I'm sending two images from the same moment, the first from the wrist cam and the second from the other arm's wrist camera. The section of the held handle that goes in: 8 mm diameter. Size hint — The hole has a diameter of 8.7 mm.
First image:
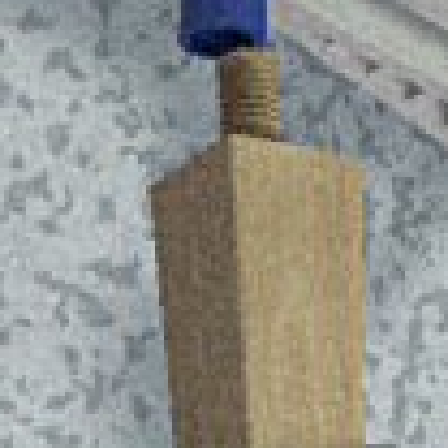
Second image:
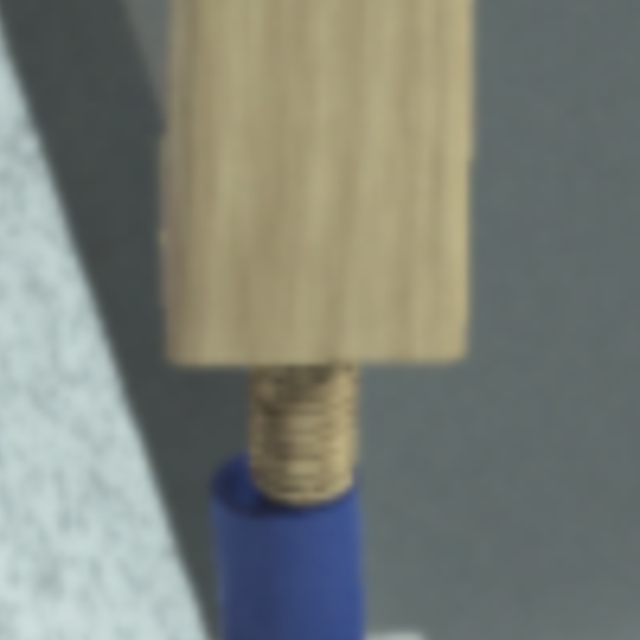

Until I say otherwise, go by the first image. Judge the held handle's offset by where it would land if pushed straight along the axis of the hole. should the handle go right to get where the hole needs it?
no
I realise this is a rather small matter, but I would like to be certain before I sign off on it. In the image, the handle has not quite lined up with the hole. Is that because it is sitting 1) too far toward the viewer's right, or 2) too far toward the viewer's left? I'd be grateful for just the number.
1
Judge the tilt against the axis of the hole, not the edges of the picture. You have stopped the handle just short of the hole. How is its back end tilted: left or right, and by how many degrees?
Right, 5°
